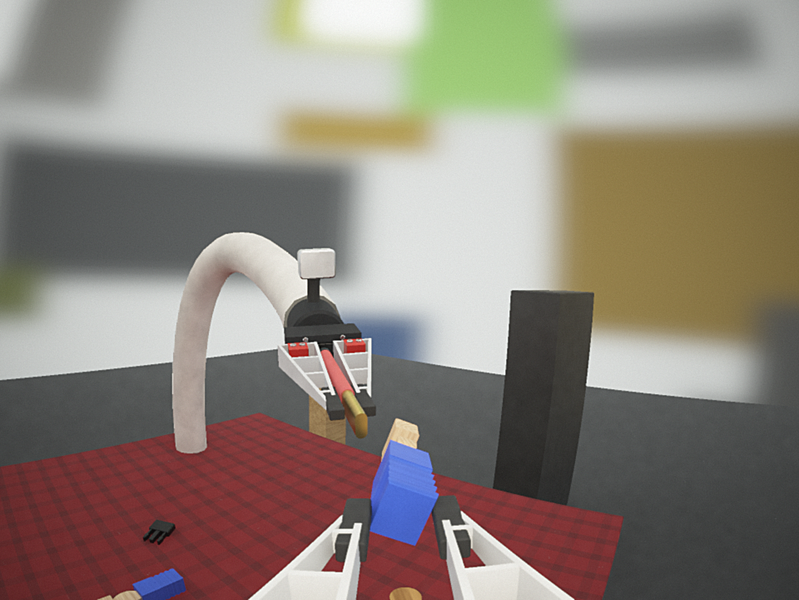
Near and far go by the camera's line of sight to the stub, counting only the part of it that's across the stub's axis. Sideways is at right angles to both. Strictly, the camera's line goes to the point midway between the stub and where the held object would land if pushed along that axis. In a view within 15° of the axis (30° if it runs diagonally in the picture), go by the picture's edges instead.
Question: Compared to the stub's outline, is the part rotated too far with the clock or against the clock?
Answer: with

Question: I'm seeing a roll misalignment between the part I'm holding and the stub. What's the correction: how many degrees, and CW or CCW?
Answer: 23° CCW

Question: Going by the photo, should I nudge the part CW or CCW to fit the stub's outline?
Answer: Nudge it 23° CCW.

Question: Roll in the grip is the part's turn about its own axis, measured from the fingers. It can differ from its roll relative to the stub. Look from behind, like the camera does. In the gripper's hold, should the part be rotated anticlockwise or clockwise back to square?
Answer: It should be rotated anticlockwise by 23 degrees.

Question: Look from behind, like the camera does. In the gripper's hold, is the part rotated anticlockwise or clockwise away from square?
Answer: It's rotated clockwise by 23 degrees.

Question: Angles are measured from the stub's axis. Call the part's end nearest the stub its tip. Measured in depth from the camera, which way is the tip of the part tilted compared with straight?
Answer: Away from the camera

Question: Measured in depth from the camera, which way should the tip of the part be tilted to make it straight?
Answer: Toward the camera

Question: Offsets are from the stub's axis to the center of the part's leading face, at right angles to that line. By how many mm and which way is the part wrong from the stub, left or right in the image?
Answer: 15.4 mm right

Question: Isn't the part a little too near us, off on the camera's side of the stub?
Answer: No

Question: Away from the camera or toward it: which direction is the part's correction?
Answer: Toward the camera.

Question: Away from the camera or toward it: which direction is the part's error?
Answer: Away from the camera.

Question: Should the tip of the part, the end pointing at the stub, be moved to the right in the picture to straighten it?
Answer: No
